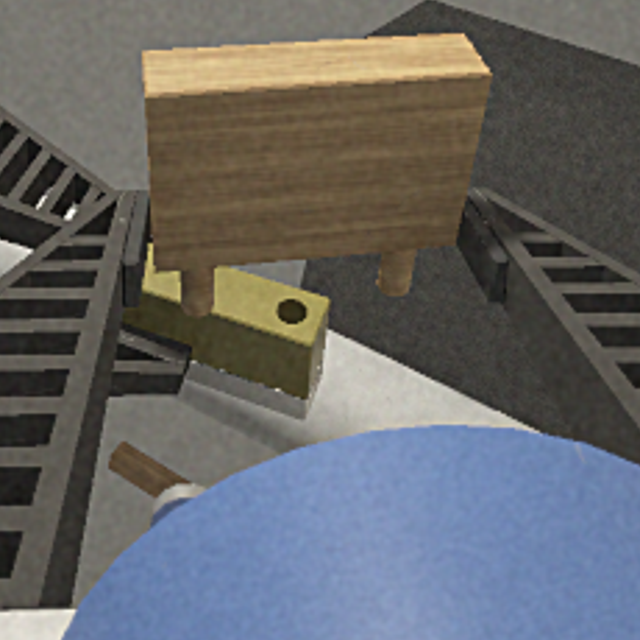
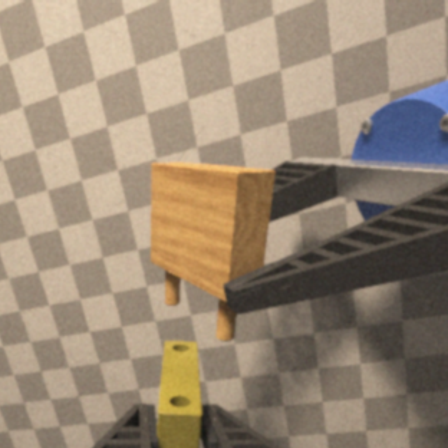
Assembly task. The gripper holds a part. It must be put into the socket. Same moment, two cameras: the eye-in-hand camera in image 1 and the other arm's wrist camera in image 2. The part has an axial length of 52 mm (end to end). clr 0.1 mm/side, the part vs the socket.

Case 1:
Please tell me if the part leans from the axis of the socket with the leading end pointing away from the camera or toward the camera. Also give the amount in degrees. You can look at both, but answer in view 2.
0 degrees
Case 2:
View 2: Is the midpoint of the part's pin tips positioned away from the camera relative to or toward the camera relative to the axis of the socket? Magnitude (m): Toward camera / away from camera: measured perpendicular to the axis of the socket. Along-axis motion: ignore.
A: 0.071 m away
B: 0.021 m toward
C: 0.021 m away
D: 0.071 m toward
C
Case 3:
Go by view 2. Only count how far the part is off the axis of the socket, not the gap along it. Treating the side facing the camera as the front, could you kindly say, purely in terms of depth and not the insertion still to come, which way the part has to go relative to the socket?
Toward the front
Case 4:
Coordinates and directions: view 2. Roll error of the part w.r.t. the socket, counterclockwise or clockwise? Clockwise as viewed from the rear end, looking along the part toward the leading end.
Counterclockwise
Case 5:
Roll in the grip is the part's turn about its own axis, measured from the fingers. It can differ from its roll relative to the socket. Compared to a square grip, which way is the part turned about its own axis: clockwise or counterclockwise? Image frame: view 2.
Counterclockwise
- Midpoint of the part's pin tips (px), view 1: (296, 296)
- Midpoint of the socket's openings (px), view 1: (206, 283)
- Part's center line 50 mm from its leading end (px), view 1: (314, 71)
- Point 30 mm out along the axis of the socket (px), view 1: (205, 170)
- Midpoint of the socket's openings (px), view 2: (180, 371)
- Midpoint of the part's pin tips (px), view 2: (196, 319)
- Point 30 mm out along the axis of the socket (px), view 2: (184, 284)
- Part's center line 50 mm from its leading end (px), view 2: (204, 171)
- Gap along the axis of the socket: 0.011 m
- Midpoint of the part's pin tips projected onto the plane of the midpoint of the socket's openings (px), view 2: (194, 345)
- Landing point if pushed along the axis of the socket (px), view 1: (293, 334)
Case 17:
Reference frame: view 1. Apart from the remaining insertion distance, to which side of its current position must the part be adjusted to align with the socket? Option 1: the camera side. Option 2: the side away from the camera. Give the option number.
2
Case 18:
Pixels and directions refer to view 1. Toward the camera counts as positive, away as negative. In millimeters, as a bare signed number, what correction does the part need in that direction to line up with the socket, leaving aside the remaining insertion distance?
-12
